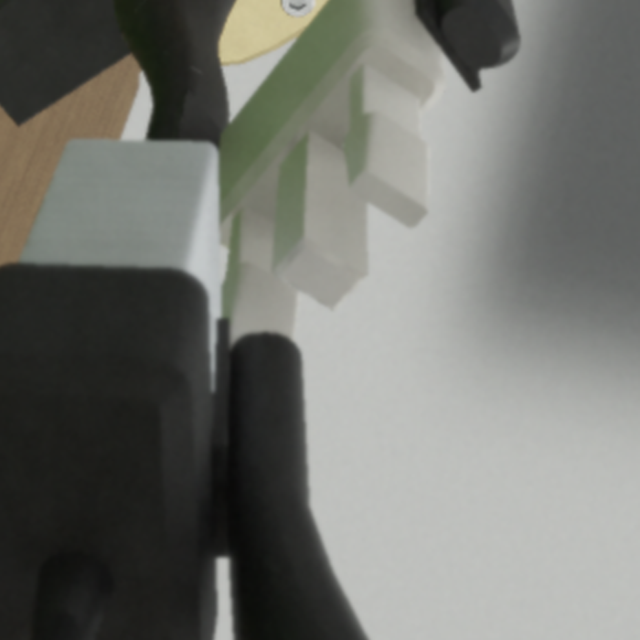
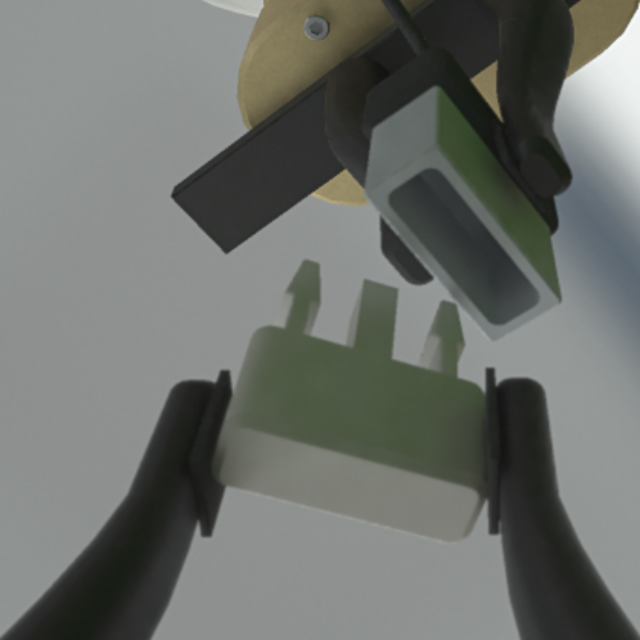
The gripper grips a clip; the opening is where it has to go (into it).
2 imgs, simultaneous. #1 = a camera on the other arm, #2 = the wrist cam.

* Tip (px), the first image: [319, 278]
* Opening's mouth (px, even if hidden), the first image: [149, 294]
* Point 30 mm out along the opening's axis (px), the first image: [193, 121]
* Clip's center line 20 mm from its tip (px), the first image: [323, 147]
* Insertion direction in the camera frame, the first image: [-0.07, 0.46, -0.88]
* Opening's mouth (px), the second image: [466, 250]
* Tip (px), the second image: [374, 301]
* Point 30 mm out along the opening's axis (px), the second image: [472, 406]
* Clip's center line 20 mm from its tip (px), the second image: [362, 396]
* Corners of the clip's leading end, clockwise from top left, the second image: [303, 258], [458, 304], [442, 343], [290, 299]
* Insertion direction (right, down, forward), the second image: [-0.01, -0.50, 0.86]
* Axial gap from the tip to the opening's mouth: 1 mm
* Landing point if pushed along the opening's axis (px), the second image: [375, 296]
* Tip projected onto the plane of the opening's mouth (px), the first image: [318, 286]

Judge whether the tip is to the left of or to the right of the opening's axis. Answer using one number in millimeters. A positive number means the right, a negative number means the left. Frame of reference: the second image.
-11

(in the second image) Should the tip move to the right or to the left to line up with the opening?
Right

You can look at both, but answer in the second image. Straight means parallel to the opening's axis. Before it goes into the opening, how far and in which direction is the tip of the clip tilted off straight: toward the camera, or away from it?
3° away from the camera

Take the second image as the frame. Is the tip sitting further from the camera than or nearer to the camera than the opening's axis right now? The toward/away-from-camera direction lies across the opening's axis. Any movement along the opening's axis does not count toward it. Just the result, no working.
Further

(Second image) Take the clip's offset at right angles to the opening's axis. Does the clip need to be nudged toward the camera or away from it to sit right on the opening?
Toward it

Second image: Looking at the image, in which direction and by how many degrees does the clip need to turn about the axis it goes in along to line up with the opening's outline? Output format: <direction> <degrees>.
clockwise 35

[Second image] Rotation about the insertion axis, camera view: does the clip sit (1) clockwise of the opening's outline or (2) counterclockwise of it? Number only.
2

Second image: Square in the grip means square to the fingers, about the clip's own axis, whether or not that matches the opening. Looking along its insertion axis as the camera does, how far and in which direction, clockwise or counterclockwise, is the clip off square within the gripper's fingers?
It's 19° clockwise off square in the fingers.

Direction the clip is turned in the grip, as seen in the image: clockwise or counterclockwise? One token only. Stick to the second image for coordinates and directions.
clockwise
